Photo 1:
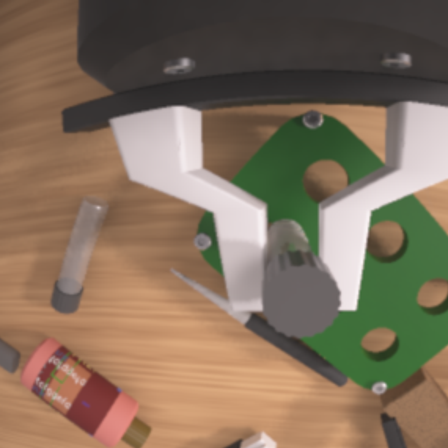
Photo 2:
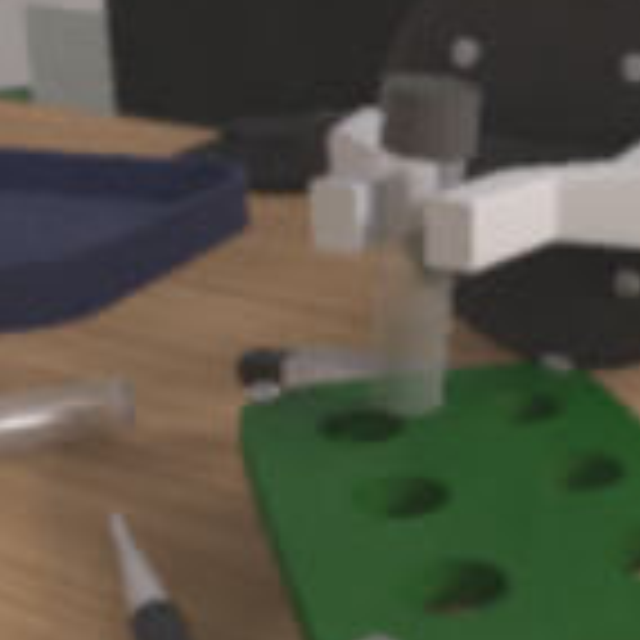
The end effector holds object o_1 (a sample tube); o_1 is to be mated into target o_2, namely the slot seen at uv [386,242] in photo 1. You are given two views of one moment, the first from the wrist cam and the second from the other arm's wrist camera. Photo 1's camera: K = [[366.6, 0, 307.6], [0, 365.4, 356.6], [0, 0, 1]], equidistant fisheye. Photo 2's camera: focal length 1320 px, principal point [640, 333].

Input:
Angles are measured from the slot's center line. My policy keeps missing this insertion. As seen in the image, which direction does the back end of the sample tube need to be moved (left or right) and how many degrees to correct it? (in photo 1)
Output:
Left, 6.7 degrees

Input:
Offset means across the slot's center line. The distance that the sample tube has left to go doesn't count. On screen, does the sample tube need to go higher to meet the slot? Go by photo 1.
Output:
No

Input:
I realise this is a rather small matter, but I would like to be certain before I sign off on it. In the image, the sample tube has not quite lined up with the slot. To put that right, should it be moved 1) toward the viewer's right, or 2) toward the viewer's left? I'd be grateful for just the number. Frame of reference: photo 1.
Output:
1

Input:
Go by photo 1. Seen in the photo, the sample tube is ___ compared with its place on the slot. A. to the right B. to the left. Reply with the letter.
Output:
B

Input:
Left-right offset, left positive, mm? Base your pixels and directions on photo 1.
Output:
32.9 mm
